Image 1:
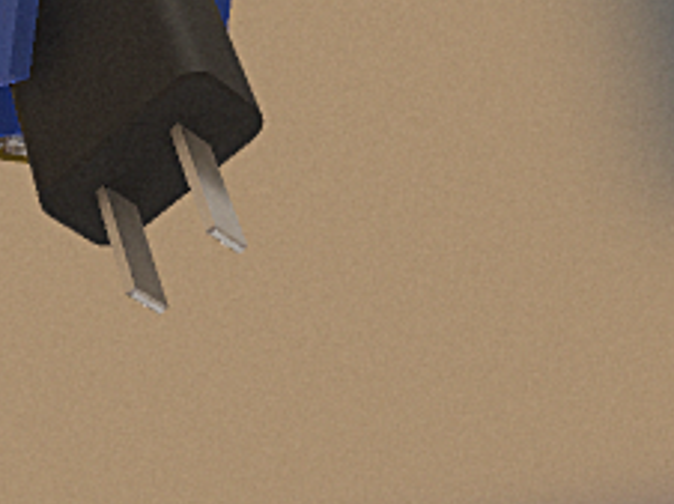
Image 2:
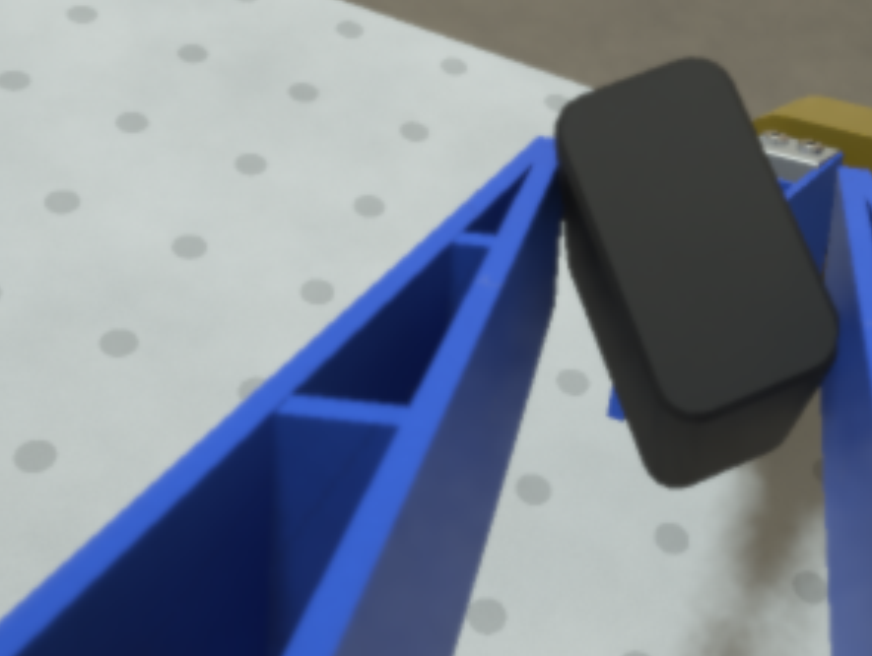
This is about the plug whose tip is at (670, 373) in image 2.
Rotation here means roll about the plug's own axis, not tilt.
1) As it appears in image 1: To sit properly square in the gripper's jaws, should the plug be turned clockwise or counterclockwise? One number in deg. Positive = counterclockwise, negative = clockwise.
28
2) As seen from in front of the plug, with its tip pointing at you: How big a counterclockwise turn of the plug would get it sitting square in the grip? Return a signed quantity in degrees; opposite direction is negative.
28
